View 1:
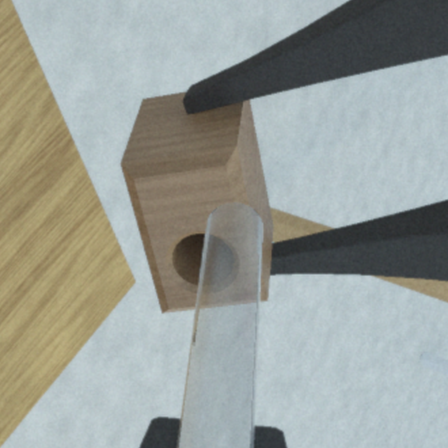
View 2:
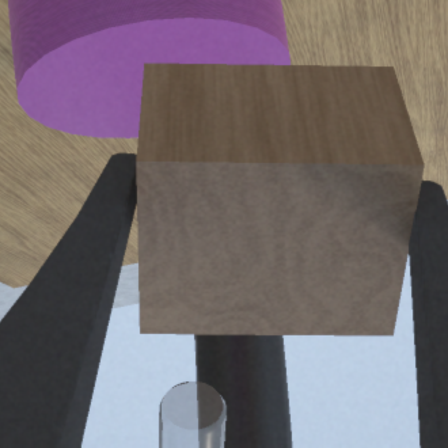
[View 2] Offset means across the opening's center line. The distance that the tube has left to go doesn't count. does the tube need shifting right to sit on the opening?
yes
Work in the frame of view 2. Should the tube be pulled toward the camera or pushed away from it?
pushed
